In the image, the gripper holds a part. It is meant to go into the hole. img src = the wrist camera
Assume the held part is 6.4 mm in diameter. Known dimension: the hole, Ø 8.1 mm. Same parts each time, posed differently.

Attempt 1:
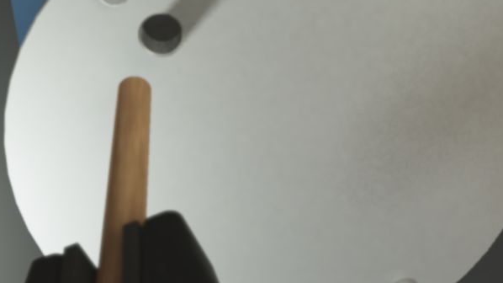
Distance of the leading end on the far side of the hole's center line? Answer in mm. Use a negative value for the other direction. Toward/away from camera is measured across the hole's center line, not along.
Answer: 9

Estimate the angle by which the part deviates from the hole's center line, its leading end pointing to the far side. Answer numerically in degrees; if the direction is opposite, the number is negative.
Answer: -7
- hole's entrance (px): (161, 35)

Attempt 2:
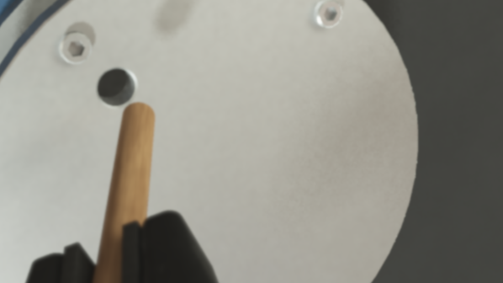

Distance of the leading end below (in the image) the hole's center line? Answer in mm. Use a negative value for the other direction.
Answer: 2

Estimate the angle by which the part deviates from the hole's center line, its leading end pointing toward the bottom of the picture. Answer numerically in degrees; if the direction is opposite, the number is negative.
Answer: -8
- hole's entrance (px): (117, 88)

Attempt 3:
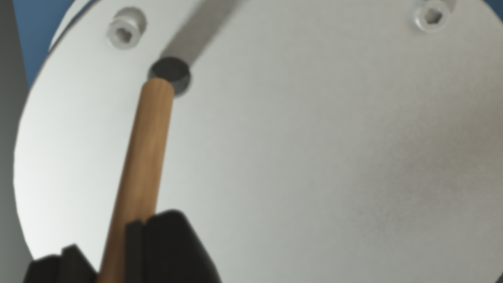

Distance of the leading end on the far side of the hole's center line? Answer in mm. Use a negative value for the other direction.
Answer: 1

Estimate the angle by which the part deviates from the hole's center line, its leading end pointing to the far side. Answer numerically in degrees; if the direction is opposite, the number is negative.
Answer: -7
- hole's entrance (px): (170, 78)
